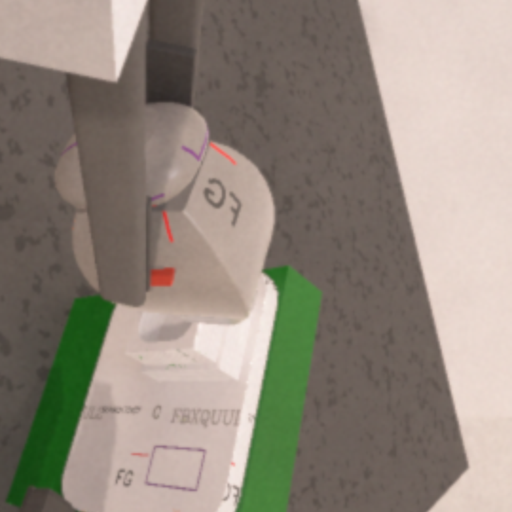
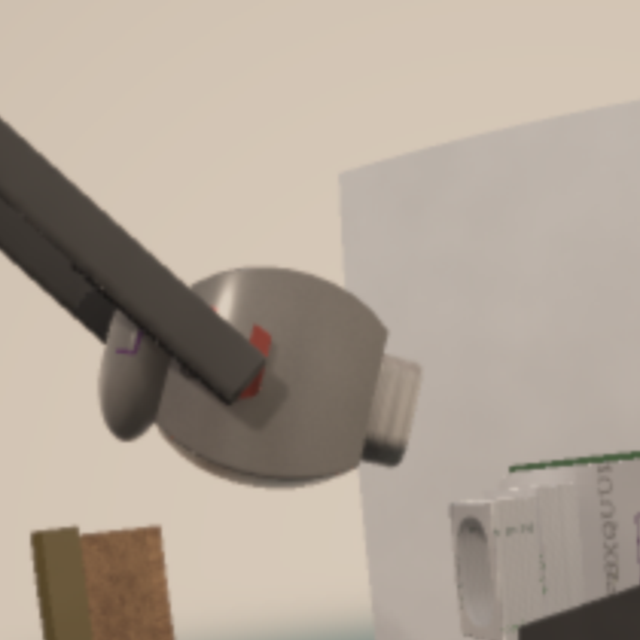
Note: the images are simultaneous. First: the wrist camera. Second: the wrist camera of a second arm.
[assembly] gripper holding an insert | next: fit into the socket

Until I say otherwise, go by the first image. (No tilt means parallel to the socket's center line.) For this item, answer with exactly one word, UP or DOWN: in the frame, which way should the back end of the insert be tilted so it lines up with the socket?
DOWN

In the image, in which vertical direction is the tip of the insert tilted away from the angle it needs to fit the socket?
Down

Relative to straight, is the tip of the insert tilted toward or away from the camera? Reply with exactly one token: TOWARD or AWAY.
AWAY

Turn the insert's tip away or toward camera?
toward

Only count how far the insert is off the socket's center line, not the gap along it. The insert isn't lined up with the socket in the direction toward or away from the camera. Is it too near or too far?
Too near
